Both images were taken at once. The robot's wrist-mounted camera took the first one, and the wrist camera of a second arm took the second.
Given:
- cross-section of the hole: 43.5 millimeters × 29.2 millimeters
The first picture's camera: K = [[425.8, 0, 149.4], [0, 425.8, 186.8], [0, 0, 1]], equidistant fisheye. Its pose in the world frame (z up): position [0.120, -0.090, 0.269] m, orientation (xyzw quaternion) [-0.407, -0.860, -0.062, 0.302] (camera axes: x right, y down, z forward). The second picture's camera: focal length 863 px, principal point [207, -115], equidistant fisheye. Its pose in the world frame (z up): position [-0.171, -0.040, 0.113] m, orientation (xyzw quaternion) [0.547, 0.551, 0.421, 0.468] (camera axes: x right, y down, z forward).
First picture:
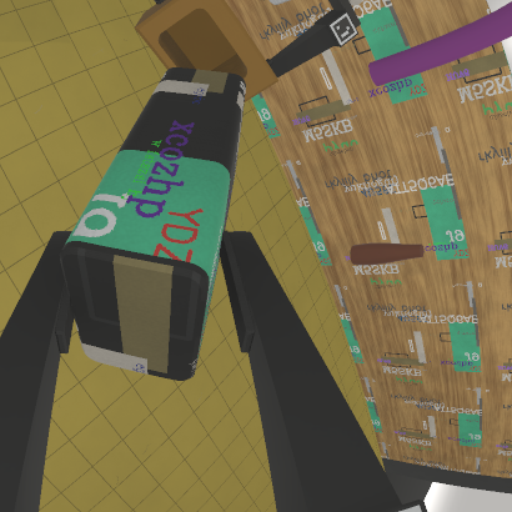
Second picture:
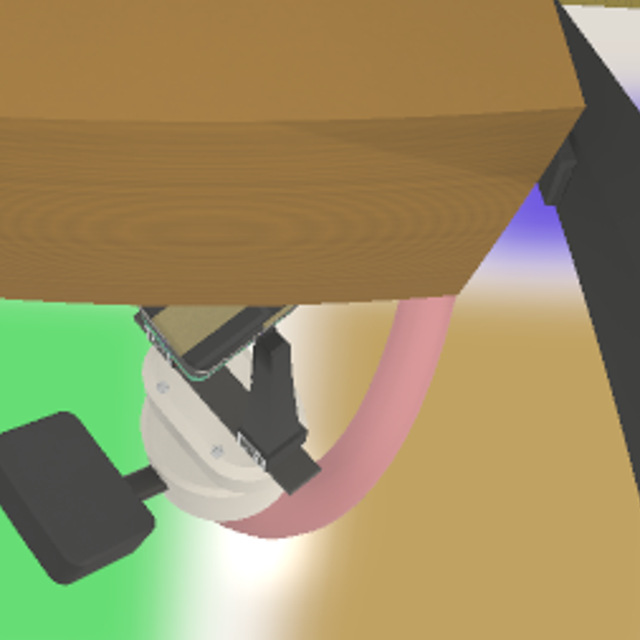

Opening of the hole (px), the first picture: [203, 55]
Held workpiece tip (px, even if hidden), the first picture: [202, 123]
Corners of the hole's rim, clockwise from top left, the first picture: [154, 38], [202, 4], [251, 73], [204, 103]
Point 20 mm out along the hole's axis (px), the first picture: [205, 66]
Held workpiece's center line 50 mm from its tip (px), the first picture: [172, 212]
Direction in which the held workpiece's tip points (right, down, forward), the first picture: [0.26, -0.60, 0.76]
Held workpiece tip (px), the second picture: [235, 271]
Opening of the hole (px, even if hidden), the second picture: [216, 157]
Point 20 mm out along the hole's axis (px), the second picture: [215, 211]
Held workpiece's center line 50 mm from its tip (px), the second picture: [225, 298]
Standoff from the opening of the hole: 68 mm
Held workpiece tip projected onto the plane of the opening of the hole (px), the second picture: [247, 119]
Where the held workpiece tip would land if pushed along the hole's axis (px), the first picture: [198, 70]
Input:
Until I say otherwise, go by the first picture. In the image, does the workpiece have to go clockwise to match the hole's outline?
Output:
No.
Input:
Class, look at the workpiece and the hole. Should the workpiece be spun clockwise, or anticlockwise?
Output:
anticlockwise
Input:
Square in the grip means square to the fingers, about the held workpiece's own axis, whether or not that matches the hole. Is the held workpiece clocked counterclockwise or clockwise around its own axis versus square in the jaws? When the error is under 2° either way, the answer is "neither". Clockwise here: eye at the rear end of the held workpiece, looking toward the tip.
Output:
neither
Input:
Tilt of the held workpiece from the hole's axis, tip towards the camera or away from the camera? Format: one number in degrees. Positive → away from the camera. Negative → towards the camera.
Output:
-4.6
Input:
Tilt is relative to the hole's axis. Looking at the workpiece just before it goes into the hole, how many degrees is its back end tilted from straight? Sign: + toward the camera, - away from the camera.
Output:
-4.6°
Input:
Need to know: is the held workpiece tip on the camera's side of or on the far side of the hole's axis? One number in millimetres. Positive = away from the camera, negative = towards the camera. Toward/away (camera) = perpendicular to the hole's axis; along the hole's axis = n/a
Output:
8
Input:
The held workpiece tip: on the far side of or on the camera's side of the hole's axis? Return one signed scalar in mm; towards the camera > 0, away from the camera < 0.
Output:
-8
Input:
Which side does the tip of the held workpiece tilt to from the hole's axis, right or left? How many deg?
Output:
Right, 11.1°
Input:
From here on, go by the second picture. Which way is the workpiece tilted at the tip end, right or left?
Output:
Right
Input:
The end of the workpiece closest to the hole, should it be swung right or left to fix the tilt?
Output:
It should be swung left.
